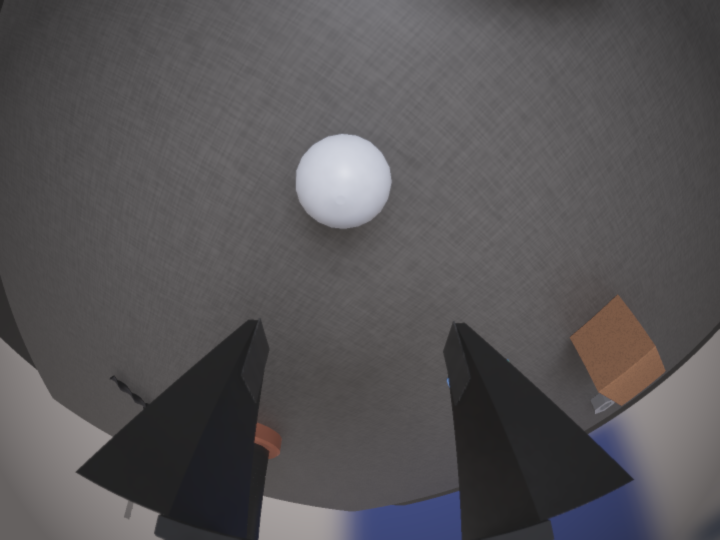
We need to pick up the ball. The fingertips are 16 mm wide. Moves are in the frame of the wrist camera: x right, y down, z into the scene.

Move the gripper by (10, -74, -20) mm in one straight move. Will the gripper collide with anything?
No

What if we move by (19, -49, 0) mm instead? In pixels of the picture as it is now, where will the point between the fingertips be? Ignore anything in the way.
(411, 191)

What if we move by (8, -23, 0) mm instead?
(380, 267)
